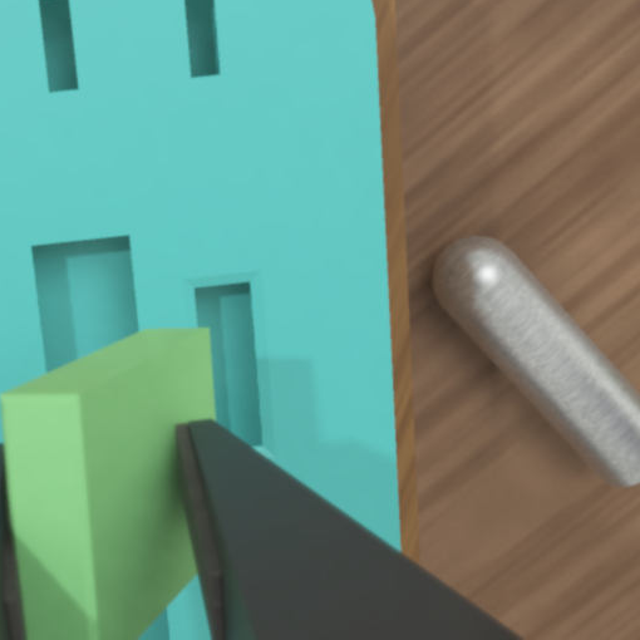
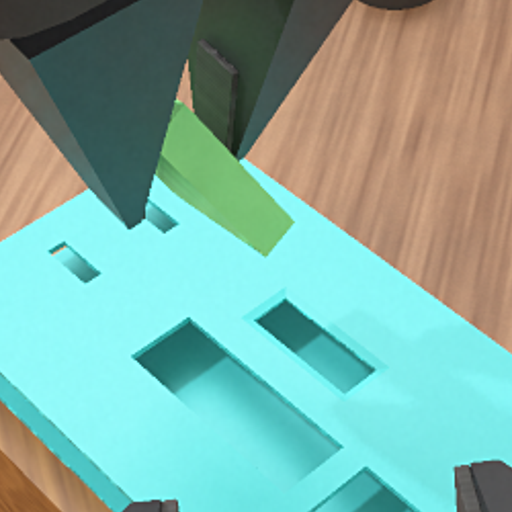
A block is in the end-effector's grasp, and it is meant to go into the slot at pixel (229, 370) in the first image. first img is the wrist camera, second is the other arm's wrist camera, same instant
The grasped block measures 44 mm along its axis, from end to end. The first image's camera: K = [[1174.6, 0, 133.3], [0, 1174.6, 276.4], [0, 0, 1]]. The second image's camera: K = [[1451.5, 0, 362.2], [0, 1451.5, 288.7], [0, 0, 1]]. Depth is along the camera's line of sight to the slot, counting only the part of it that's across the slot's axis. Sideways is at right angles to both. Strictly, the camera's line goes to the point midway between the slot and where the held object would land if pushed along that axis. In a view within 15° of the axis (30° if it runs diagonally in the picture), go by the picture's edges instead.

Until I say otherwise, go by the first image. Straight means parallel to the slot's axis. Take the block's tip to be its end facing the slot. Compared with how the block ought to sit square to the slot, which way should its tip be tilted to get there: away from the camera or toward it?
Toward it
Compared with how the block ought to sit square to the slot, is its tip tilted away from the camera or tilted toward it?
Away from the camera
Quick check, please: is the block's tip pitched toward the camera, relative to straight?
No
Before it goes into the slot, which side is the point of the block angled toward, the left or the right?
It's angled toward the right.
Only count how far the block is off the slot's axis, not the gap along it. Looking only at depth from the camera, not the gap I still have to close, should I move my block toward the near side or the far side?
Toward the far side.
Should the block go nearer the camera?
No
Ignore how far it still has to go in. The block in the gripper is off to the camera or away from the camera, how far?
To the camera, 9.9 mm.
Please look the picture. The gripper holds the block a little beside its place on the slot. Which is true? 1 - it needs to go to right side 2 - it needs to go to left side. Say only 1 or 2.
1
